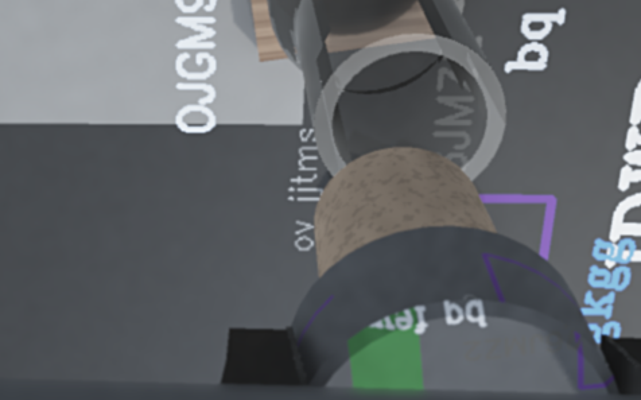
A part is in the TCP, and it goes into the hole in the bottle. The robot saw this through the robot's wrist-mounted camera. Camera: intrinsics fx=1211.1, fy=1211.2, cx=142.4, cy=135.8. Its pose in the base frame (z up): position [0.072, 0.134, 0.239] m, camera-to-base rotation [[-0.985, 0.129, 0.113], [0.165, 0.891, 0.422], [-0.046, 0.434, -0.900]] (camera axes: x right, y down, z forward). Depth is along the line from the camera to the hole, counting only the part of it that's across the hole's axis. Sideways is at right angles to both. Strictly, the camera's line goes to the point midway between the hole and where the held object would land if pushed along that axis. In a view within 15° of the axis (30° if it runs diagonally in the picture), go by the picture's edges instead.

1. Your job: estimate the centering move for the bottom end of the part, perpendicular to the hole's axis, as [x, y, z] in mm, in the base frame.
[-6.1, 2.4, 0.0]

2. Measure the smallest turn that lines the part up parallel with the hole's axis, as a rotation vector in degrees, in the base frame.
[1, 0, 0]

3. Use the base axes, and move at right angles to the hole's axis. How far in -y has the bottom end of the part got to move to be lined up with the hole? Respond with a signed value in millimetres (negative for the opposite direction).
-2.4

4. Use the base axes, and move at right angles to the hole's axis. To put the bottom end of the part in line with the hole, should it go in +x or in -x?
-x

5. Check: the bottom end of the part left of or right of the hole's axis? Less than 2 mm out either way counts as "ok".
left

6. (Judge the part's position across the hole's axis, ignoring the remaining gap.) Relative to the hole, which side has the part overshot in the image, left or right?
Left

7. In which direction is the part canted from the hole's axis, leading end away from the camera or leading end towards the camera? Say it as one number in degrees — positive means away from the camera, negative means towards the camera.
-1

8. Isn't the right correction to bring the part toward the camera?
No

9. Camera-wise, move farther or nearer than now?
Farther

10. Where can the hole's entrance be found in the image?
[409, 122]

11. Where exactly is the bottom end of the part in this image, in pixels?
[397, 220]

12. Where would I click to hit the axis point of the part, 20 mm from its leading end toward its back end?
[423, 314]

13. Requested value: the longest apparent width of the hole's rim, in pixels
157

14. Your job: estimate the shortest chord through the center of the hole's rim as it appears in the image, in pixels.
136

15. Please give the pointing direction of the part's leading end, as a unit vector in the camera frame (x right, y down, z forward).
[0.05, -0.44, 0.89]

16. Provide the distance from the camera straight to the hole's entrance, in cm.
18.2 cm

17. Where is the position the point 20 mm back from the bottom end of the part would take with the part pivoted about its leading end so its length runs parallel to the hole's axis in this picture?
[423, 312]
